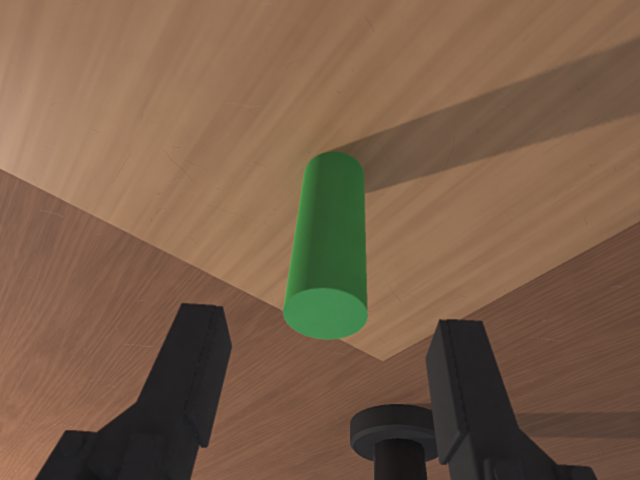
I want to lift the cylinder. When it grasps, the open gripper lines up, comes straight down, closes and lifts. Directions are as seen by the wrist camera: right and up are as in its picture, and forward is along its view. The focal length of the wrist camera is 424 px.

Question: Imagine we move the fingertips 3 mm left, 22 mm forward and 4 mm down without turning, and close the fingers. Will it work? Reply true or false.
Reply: false

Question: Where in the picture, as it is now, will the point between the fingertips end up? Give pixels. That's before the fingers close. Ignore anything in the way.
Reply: (319, 329)
